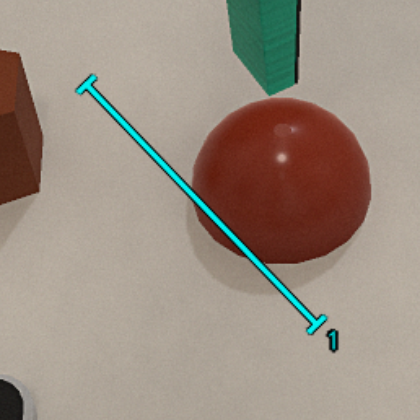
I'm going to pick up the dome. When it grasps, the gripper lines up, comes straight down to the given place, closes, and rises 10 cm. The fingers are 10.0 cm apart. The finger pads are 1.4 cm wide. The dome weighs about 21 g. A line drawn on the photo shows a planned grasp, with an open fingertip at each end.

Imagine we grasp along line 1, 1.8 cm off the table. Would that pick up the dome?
No
